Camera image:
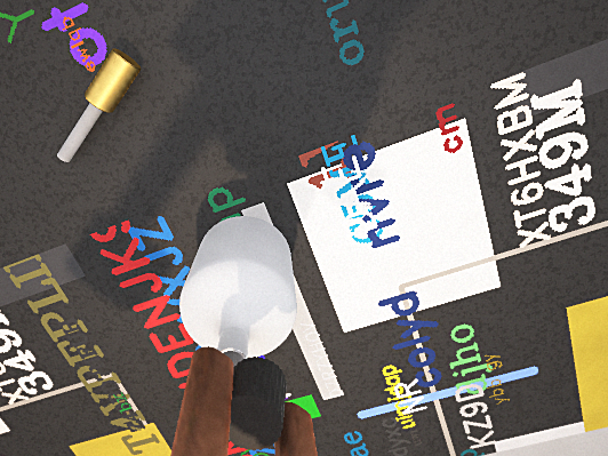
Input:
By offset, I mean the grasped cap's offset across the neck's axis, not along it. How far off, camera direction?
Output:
2 mm too close to the camera.

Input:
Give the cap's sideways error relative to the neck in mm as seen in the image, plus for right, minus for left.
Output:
+10 mm

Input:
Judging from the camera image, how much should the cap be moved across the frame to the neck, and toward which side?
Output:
10 mm toward the left

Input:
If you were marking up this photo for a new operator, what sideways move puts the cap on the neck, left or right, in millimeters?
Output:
Left, 10 mm

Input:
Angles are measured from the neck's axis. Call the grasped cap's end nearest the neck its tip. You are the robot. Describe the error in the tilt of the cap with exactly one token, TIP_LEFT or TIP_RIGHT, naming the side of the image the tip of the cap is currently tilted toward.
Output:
TIP_RIGHT

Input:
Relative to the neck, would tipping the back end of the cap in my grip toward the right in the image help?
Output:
Yes

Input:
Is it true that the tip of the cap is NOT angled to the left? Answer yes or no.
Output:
yes

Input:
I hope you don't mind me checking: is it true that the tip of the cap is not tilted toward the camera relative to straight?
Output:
Yes
